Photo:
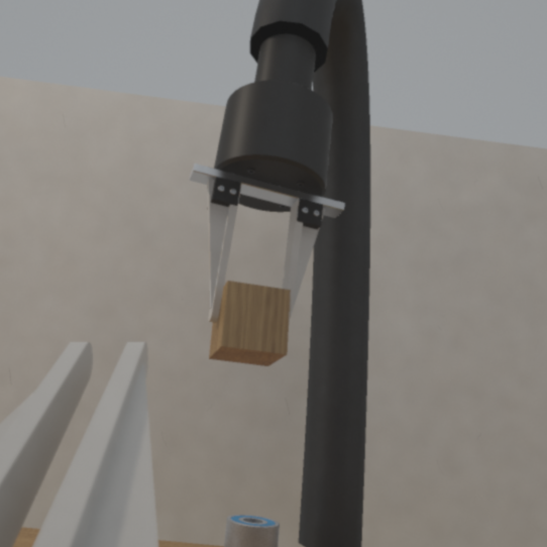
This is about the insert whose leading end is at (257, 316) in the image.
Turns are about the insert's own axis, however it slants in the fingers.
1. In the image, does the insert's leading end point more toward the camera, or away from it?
toward
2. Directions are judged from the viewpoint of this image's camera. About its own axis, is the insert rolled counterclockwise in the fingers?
yes
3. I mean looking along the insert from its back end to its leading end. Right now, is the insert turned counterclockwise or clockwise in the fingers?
clockwise
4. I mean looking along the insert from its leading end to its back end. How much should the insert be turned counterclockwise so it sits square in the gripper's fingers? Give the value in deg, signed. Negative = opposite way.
-4
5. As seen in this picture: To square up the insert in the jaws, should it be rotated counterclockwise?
no
